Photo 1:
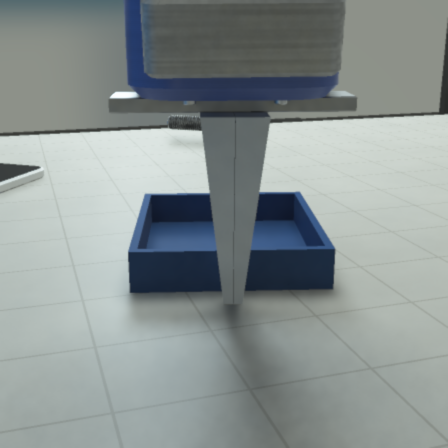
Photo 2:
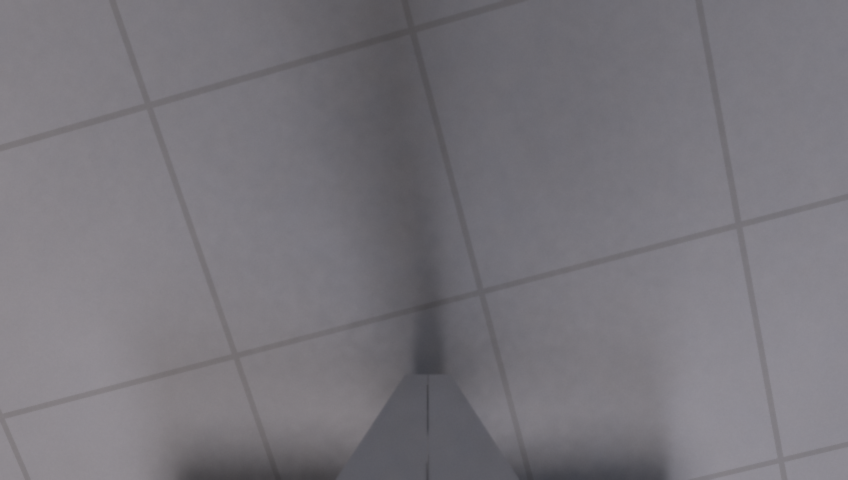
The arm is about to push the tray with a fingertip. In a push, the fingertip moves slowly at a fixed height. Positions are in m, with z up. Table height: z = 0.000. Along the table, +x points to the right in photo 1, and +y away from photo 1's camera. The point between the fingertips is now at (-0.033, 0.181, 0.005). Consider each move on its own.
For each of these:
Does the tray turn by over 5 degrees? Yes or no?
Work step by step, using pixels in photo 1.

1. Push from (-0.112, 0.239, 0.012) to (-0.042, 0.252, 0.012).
Center of mass: (226, 242)
Path: (79, 241) to (213, 233)
Looking along the push, its line passes 0.001 m right of the center of mass.
That leaves almost no lever to turn it.
Answer: No

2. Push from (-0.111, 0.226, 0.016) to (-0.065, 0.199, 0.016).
Center of mass: (226, 242)
Path: (76, 241) to (162, 260)
Looking along the push, its line passes 0.063 m right of the center of mass.
Pushing on the right turns it counterclockwise.
Answer: Yes

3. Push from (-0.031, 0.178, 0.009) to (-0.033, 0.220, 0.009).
Center of mass: (226, 242)
Path: (235, 292) to (230, 259)
The line of the push goes through the center of mass.
That leaves almost no lever to turn it.
Answer: No

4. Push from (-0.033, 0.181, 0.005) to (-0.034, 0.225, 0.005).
Center of mass: (226, 242)
Path: (231, 298) to (227, 263)
Looking along the push, its line passes 0.001 m left of the center of mass.
That leaves almost no lever to turn it.
Answer: No

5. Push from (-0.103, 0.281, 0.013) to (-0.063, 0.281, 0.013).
Center of mass: (226, 242)
Path: (109, 216) to (177, 215)
Looking along the push, its line passes 0.027 m left of the center of mass.
Pushing on the left turns it clockwise.
Answer: Yes

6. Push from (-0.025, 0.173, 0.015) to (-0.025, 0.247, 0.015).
Center of mass: (226, 242)
Path: (250, 283) to (244, 230)
Looking along the push, its line passes 0.010 m right of the center of mass.
Pushing on the right turns it counterclockwise.
Answer: Yes

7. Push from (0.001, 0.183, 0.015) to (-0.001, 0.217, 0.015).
Center of mass: (226, 242)
Path: (309, 274) to (296, 248)
Looking along the push, its line passes 0.031 m right of the center of mass.
Pushing on the right turns it counterclockwise.
Answer: Yes

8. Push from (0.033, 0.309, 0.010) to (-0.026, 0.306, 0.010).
Center of mass: (226, 242)
Path: (335, 207) to (239, 208)
Looking along the push, its line passes 0.052 m right of the center of mass.
Pushing on the right turns it counterclockwise.
Answer: Yes
